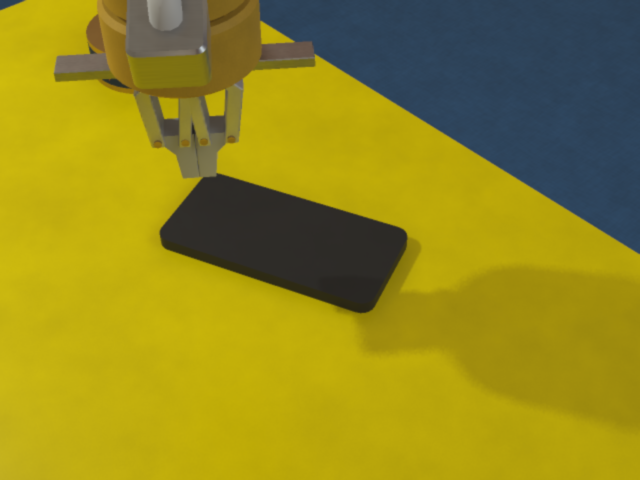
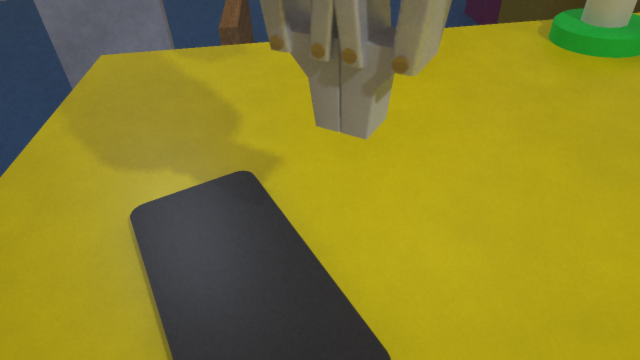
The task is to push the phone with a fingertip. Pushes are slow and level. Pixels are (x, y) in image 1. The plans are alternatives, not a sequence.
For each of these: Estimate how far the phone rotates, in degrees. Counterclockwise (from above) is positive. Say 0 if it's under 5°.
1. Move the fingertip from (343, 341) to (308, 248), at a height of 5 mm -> 27
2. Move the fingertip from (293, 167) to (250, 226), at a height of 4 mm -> 26
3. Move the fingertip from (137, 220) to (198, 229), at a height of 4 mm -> 0
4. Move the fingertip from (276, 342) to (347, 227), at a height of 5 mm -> 42
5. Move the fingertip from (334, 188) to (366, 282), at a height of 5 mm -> -34
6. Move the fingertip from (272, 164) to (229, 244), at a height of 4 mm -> 37
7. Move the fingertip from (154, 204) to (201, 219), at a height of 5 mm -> 0
